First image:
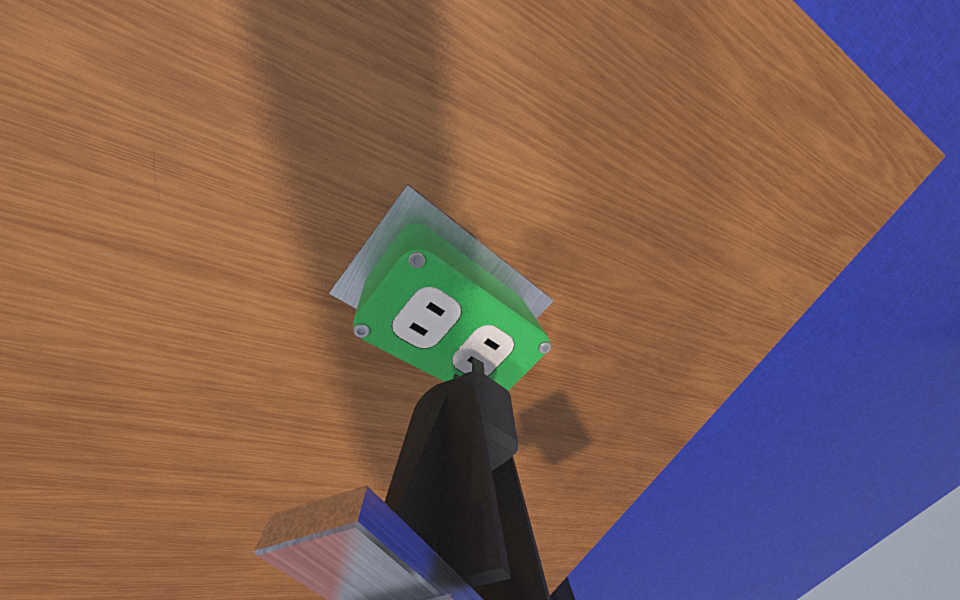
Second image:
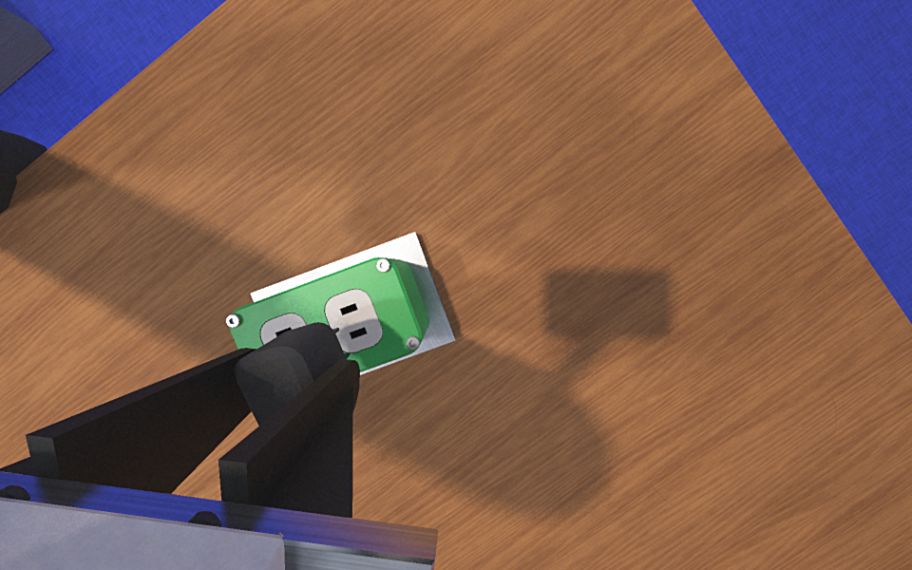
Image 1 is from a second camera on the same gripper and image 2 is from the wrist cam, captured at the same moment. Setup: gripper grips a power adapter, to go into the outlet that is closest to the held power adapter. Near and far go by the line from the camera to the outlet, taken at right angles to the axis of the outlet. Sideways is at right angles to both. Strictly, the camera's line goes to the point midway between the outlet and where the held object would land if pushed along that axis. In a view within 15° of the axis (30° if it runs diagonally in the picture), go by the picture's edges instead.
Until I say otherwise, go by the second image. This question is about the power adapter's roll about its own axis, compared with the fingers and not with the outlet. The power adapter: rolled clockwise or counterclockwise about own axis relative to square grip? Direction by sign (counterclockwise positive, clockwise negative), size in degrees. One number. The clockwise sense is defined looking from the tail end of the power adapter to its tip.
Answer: 23.6
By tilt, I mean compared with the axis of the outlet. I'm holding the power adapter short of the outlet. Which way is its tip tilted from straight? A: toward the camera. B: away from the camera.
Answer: A
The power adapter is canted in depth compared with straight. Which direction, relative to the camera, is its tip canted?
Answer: Toward the camera
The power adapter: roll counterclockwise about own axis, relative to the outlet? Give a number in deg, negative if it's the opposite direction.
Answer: -2.4
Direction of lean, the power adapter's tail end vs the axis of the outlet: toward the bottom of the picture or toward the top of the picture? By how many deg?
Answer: Down, 5.9°
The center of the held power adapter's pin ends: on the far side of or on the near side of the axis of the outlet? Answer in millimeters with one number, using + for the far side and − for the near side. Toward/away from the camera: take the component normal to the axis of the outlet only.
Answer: 7.5
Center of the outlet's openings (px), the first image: (483, 353)
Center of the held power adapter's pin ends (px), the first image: (468, 369)
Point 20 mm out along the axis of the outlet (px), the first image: (492, 380)
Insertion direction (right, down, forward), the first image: [-0.19, -0.46, 0.87]
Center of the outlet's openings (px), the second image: (353, 321)
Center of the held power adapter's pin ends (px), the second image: (338, 342)
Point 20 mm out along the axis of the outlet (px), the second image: (338, 329)
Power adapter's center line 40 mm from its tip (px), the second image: (289, 388)
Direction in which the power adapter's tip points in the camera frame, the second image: [0.06, -0.21, 0.98]
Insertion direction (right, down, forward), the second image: [0.00, -0.06, 1.00]
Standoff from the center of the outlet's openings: 9.9 mm
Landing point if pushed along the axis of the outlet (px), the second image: (346, 337)
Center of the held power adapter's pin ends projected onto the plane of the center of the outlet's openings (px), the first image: (465, 356)
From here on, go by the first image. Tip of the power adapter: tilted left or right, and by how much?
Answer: Right by 9.1°
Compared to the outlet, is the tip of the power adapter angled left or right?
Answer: Right.
